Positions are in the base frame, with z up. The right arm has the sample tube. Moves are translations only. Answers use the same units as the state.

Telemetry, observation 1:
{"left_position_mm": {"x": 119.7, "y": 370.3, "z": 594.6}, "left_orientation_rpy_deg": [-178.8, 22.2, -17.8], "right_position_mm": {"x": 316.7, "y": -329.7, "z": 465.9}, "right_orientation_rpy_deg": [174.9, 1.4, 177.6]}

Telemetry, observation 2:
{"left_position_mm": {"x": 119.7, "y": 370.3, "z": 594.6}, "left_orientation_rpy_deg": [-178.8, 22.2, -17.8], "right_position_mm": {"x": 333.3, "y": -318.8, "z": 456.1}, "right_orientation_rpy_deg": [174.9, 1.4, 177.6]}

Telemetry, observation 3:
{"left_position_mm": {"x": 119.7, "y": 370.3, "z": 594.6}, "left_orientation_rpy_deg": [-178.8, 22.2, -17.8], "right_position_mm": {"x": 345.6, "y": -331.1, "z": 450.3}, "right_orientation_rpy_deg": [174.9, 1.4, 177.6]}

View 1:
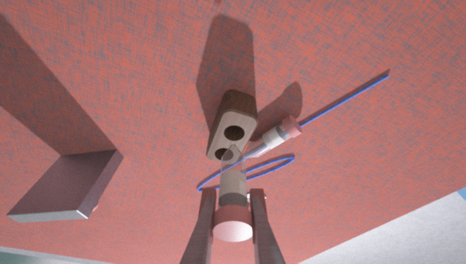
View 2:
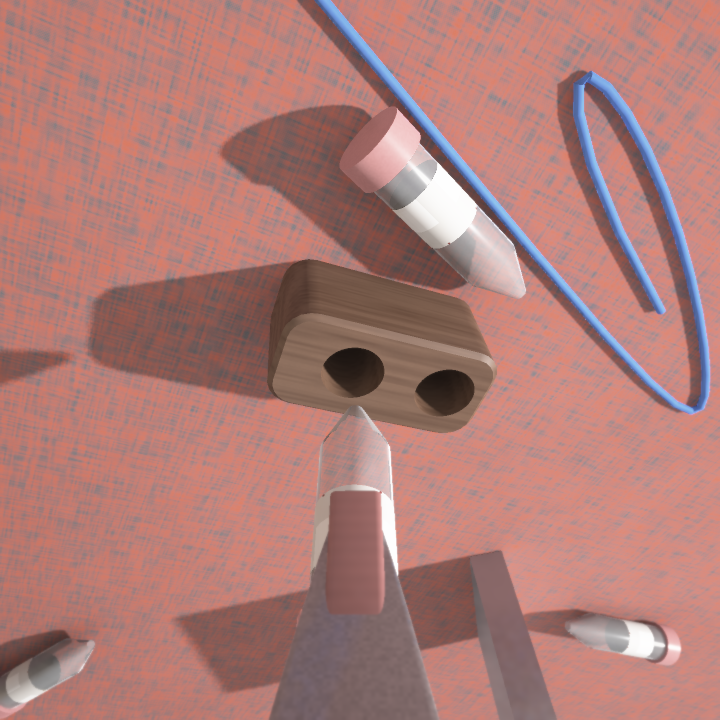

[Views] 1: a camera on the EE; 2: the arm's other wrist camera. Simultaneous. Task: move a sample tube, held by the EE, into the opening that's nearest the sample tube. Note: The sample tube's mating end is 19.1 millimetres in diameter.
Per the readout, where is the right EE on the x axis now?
345.6 mm
